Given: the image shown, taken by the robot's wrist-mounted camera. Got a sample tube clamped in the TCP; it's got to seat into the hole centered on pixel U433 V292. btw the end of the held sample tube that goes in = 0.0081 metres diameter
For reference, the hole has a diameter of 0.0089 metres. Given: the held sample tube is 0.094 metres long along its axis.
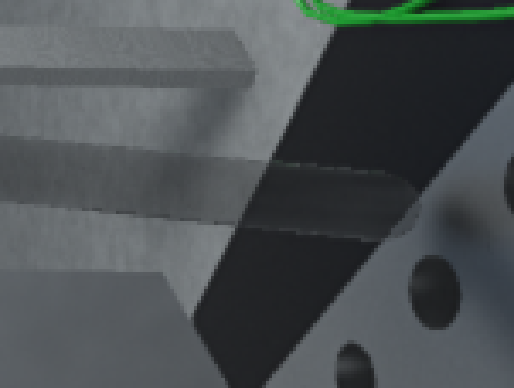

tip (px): (414, 210)
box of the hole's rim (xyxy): [409, 254, 460, 330]
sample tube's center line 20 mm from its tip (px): (240, 192)
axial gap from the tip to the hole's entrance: 1.9 mm
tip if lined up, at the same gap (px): (417, 292)
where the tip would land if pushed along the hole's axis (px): (430, 210)
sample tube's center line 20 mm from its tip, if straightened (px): (245, 207)
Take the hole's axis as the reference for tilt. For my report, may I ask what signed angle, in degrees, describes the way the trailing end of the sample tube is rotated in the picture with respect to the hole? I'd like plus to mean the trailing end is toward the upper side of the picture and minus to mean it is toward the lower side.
+5°
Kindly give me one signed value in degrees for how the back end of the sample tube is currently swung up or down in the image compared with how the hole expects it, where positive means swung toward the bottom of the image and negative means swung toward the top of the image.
-5°
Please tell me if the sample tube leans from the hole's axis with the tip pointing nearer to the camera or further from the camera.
nearer
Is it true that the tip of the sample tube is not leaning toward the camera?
No
